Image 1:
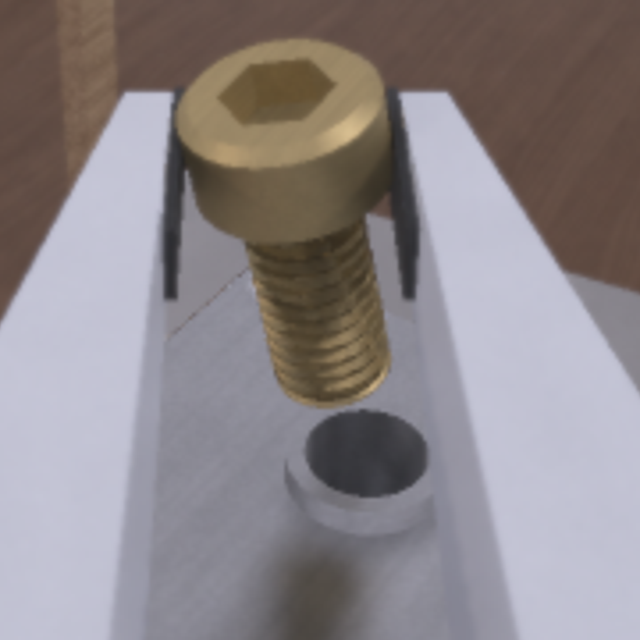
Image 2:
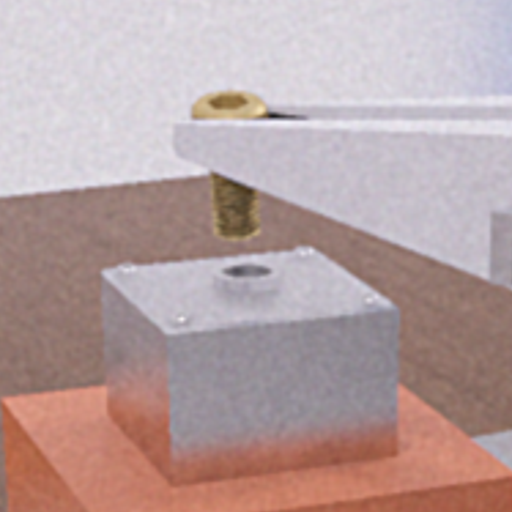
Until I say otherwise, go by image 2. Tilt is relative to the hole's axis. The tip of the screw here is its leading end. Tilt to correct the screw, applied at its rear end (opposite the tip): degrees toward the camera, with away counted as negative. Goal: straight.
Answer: -11°

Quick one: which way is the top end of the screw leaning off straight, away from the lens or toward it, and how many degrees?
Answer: Toward the lens, 11°

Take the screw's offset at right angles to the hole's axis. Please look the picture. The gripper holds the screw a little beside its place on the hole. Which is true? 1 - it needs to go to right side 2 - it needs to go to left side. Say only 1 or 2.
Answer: 1

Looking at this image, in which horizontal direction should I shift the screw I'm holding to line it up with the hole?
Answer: To the right.

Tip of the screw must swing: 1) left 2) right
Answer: 1

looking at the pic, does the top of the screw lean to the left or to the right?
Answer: left

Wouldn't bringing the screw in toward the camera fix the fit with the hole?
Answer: No

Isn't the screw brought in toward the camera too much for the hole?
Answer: Yes
